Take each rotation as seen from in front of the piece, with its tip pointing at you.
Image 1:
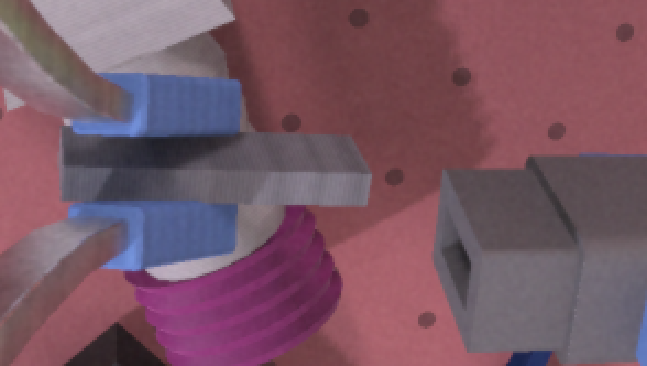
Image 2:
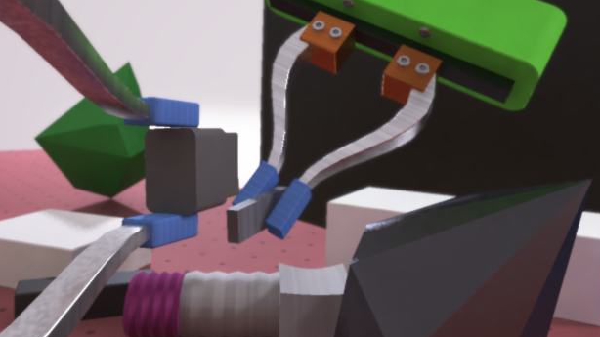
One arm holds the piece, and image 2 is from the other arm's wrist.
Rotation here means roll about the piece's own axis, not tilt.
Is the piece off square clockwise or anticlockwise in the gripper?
anticlockwise
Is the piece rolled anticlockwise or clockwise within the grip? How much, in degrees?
anticlockwise, 23°
